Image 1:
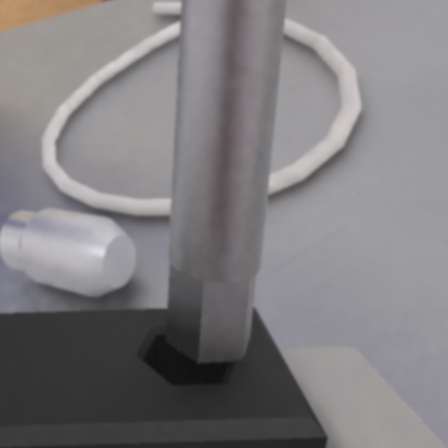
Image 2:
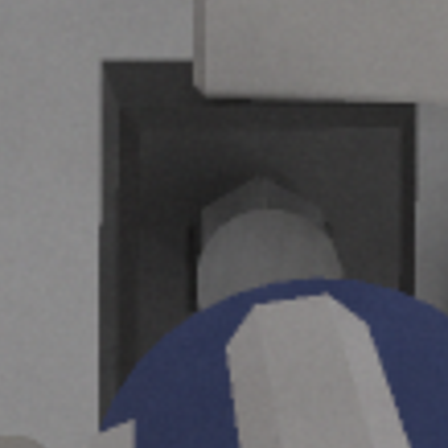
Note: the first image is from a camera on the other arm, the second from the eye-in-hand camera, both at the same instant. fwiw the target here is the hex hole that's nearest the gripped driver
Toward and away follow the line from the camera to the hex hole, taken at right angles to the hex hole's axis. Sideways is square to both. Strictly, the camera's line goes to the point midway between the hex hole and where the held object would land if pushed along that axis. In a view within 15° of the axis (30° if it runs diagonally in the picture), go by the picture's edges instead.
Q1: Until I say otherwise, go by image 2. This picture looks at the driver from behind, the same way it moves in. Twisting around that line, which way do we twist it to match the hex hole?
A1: Clockwise.
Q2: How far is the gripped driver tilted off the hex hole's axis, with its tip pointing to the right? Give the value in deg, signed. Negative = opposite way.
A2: 4
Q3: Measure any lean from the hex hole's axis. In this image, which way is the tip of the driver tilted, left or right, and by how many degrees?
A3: Right, 4 degrees
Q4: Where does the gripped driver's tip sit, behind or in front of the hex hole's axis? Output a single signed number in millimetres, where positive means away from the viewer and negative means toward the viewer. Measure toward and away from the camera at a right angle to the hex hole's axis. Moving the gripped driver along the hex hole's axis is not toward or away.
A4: -1.9
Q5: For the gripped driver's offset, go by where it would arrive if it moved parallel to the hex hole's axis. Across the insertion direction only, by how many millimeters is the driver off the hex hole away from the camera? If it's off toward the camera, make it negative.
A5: -1.9 mm
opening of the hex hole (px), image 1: (187, 353)
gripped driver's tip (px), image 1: (207, 343)
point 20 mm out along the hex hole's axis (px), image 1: (204, 187)
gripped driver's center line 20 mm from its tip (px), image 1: (220, 169)
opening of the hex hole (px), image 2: (258, 266)
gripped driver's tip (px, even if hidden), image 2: (260, 240)
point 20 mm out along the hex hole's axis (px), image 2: (302, 353)
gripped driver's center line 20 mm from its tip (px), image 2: (279, 327)
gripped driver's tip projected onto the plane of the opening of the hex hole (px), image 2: (257, 235)
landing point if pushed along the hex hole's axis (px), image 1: (206, 352)
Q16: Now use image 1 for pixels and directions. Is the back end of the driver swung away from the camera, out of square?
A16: Yes
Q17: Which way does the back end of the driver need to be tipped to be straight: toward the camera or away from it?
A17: The back end needs to be tipped toward the camera.
